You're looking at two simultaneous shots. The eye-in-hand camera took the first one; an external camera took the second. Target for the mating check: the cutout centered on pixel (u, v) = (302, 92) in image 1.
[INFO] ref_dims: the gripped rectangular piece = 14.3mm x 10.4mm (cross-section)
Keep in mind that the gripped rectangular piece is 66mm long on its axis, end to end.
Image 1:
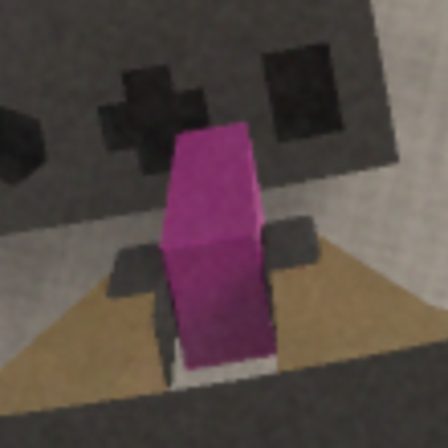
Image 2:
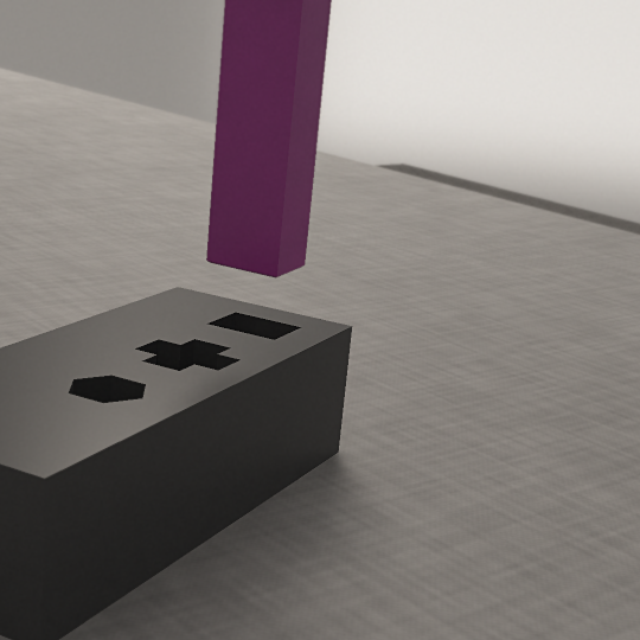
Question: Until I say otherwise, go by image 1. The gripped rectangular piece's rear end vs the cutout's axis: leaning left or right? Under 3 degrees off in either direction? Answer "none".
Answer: none
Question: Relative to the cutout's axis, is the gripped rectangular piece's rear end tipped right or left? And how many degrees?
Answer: left, 1 degree
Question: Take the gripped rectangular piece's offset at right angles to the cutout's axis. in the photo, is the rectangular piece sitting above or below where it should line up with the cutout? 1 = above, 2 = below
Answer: 2
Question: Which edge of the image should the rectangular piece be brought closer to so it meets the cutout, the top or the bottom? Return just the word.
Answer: top
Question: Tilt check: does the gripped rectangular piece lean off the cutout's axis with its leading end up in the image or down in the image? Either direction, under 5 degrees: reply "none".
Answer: none
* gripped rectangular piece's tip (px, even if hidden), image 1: (220,172)
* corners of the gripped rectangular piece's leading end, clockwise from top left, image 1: (181,135), (243,124), (259,209), (197,220)
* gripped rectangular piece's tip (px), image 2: (255,265)
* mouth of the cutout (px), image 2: (254,325)
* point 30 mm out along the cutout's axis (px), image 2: (266,171)
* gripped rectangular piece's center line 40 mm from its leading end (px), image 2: (275,31)
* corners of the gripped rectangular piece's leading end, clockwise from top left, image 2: (209,262), (236,252), (301,267), (275,277)
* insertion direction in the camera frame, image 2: [-0.07, 0.93, 0.36]
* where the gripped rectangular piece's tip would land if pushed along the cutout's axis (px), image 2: (248,351)
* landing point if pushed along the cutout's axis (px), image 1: (219,154)
